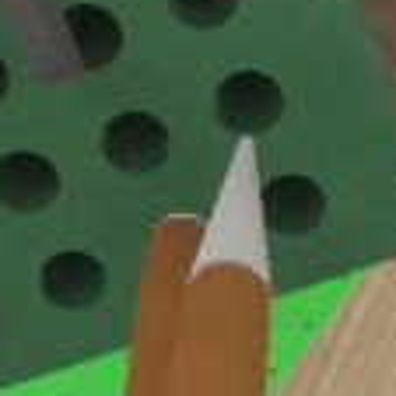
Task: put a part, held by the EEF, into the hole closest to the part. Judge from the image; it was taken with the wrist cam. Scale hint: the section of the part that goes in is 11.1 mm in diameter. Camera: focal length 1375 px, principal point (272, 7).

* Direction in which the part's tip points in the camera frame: [0.03, -0.28, 0.96]

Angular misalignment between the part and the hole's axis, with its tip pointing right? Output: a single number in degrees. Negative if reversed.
2
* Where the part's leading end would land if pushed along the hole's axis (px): (246, 138)

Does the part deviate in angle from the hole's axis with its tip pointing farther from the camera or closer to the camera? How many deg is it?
Farther, 4 degrees

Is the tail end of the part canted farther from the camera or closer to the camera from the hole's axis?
Closer
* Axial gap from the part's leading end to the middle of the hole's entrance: 1.6 mm
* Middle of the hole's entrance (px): (248, 103)
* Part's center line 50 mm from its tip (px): (229, 286)

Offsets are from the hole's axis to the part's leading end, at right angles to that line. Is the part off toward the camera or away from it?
away
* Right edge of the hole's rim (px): (284, 104)
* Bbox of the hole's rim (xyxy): [212, 70, 284, 135]
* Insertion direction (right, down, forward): [0.00, -0.34, 0.94]
